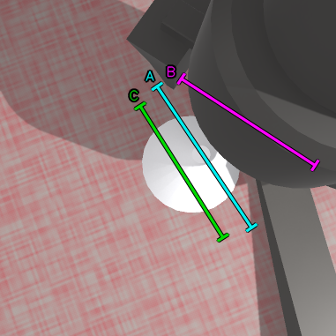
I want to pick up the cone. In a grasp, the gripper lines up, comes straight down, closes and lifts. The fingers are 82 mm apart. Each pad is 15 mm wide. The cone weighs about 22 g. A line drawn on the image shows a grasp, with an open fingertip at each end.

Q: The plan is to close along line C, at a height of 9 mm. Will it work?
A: No.
